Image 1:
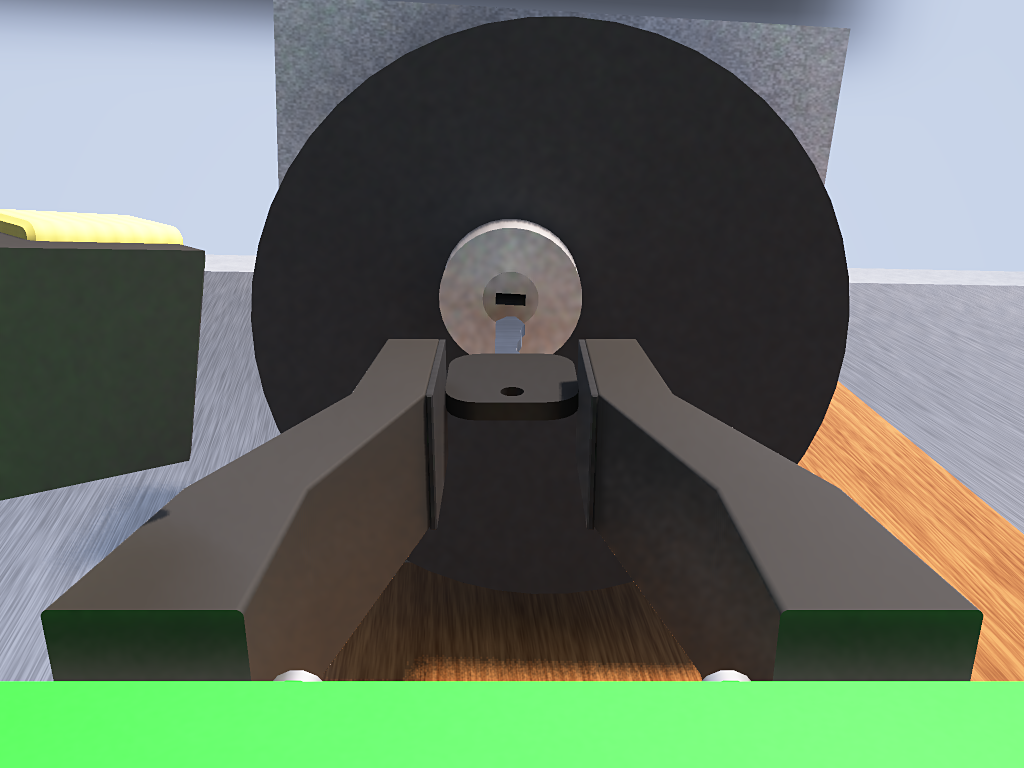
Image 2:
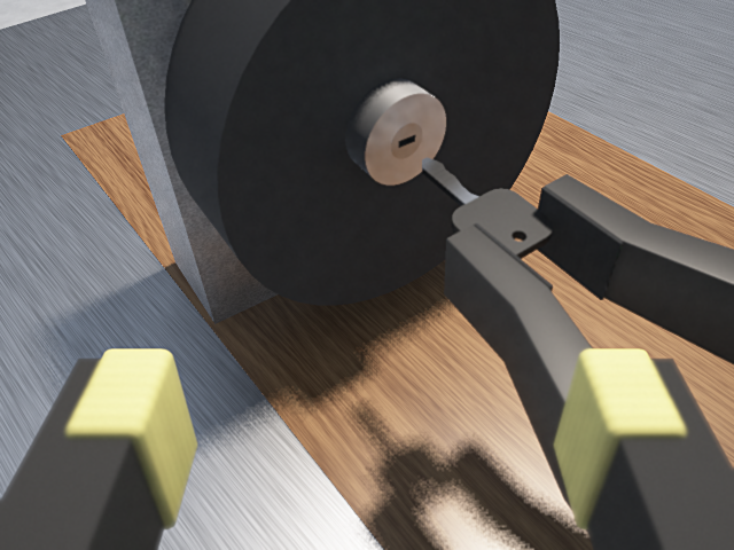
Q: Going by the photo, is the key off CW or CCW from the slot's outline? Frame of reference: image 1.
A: It's off 3° CCW.
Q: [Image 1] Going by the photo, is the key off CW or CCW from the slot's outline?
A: It's off 3° CCW.
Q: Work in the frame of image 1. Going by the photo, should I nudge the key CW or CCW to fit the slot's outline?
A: Nudge it 3° CW.
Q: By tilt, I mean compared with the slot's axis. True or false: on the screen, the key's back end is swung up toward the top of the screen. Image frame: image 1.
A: False
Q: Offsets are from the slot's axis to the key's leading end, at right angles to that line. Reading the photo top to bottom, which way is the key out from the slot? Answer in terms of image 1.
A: Toward the bottom
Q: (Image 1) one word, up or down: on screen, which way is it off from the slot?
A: down
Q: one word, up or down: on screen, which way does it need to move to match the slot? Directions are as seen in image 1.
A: up
